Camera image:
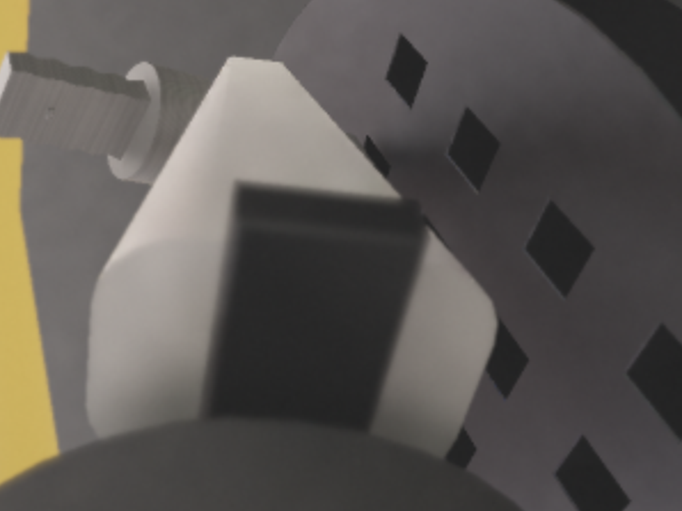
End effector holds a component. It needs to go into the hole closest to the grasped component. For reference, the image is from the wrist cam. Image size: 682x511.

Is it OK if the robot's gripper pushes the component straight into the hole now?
No. Tilt the component's rear end 13° toward the bottom of the picture and 12° further from the camera, pivoting on its tip. Shift the component 0.0011 m toward the bottom of the picture and 0.0012 m nearer to the camera. Then guide it straight in.

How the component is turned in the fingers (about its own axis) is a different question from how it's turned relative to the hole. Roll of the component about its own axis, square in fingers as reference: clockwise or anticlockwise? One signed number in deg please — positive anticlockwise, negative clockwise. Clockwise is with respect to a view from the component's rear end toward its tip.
-8
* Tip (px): (353, 167)
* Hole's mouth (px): (371, 170)
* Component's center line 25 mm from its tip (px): (260, 147)
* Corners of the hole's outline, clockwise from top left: (367, 135), (390, 167), (376, 206), (354, 174)
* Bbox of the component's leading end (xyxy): [334, 136, 374, 198]
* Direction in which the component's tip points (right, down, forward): [0.83, 0.18, 0.52]
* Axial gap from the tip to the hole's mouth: 0.0037 m
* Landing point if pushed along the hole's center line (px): (368, 166)
